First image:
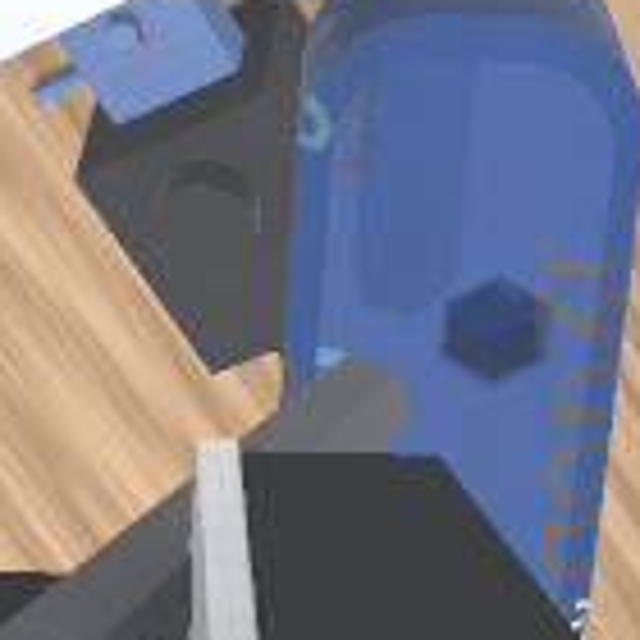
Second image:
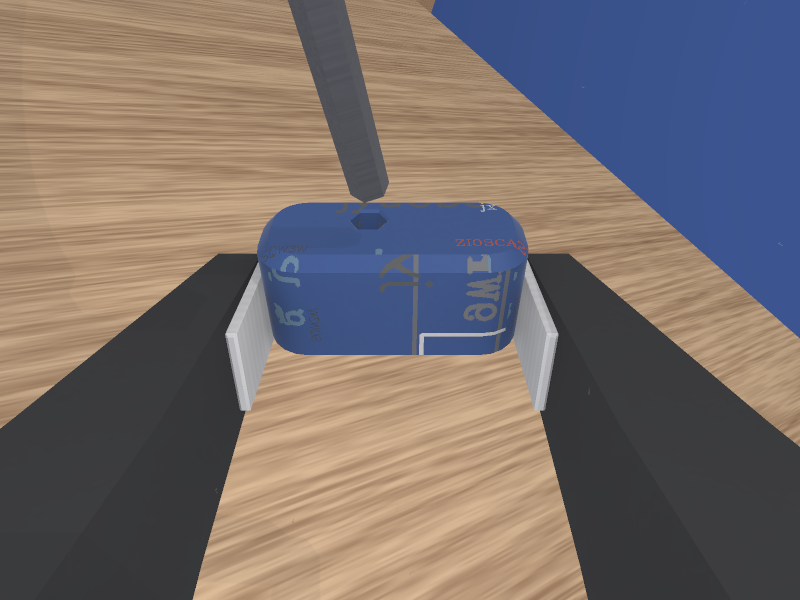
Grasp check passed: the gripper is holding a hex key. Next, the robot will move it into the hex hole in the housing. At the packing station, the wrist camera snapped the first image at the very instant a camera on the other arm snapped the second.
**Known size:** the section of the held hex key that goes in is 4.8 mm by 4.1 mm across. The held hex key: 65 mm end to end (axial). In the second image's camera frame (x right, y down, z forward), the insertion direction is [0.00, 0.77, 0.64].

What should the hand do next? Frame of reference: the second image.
Tilt the hex key's rear end 11° right and 12° away from the camera, pivoting on its leading end. Turn it 14° clockwise, as seen from its rear end. Move the hex key 6 mm away from the camera. Then push it straight in.
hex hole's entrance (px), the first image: (495, 333)
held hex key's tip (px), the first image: (359, 402)
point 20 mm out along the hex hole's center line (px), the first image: (518, 506)
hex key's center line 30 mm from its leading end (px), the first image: (176, 564)
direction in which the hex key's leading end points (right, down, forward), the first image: [0.35, -0.27, 0.90]
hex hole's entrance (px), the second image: (368, 219)
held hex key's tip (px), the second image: (370, 190)
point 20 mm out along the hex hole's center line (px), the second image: (362, 66)
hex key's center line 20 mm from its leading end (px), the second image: (323, 23)
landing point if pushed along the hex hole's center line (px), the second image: (372, 245)
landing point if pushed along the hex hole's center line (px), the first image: (359, 341)
